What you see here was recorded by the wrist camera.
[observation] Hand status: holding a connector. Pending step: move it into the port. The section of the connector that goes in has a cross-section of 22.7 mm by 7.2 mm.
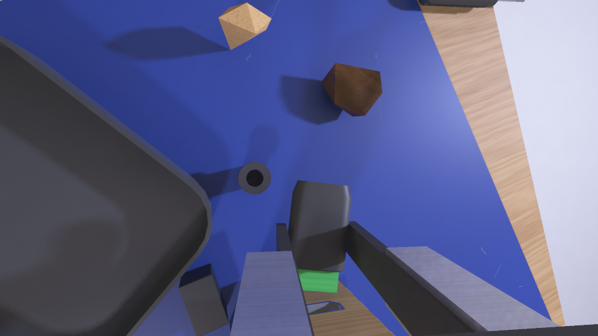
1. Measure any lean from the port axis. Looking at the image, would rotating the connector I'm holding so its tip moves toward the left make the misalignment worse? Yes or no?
Yes
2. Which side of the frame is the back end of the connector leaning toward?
Right
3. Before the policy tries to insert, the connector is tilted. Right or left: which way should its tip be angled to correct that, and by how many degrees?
Right, 6.0 degrees
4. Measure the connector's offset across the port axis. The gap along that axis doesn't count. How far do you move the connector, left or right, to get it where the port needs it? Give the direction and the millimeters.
2.1 mm right
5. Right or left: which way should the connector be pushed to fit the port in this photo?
It should be pushed to the right.
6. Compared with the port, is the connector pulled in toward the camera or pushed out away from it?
Pushed out
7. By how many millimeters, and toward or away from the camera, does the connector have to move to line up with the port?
4.6 mm toward the camera.
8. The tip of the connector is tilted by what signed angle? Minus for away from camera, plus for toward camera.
+7.3°
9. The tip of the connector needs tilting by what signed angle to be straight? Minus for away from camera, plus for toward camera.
-7.3°
